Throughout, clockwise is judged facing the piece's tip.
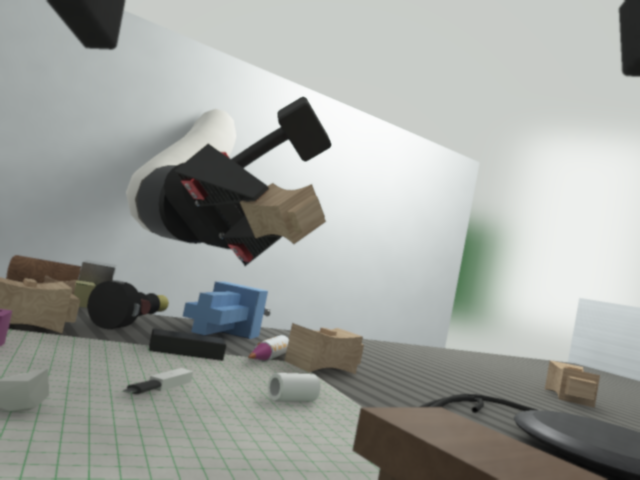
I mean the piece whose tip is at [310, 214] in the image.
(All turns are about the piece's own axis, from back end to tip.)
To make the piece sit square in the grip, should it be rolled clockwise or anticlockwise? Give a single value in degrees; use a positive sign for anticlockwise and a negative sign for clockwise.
11
